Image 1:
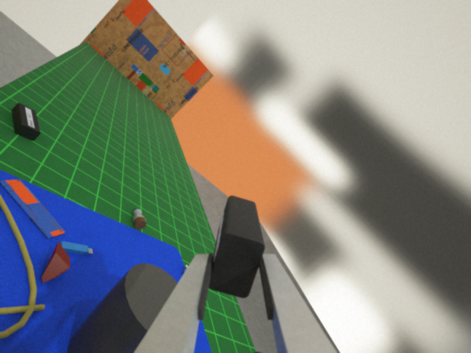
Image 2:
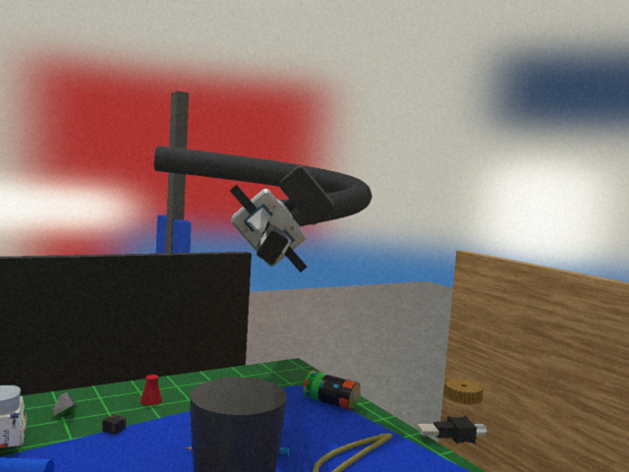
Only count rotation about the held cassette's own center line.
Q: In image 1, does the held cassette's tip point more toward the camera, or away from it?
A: away
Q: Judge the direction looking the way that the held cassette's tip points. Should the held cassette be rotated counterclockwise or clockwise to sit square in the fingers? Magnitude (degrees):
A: counterclockwise, 17 degrees
